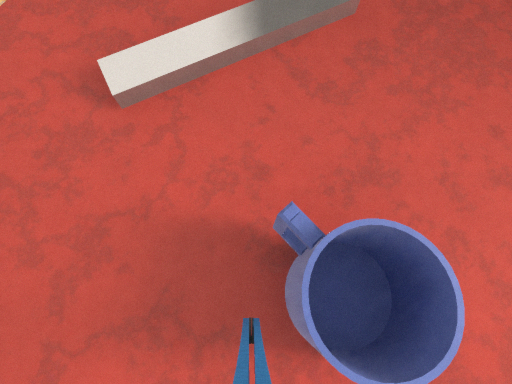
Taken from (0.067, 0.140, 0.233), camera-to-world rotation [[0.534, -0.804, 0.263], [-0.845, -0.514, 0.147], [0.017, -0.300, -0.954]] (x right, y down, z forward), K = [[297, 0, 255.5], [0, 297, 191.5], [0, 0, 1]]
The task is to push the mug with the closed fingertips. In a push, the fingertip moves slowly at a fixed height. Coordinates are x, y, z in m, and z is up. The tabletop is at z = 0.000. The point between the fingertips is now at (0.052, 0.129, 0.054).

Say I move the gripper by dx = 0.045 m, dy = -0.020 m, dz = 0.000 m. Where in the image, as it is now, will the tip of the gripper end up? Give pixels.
(321, 270)

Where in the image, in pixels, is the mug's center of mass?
(346, 288)

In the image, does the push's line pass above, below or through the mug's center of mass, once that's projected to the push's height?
Above it

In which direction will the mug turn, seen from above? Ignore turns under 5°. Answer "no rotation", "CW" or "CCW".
CW

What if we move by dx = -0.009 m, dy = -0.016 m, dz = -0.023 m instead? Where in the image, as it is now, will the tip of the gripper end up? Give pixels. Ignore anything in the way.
(265, 345)

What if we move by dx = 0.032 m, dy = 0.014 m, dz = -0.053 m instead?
(258, 263)
